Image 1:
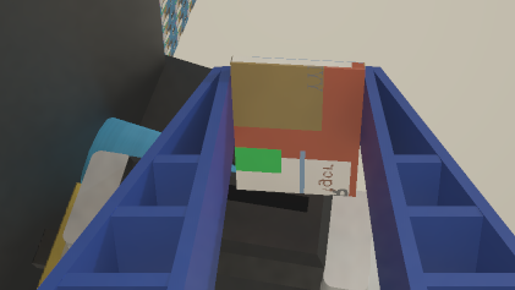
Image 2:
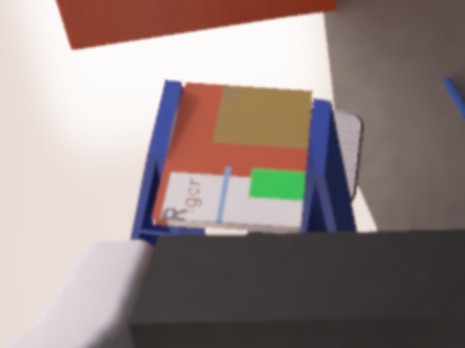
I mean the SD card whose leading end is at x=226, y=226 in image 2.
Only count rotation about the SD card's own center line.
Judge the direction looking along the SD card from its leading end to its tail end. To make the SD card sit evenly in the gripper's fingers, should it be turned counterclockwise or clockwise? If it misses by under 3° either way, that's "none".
clockwise
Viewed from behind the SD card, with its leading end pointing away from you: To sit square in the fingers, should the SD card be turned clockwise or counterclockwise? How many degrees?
counterclockwise, 4°
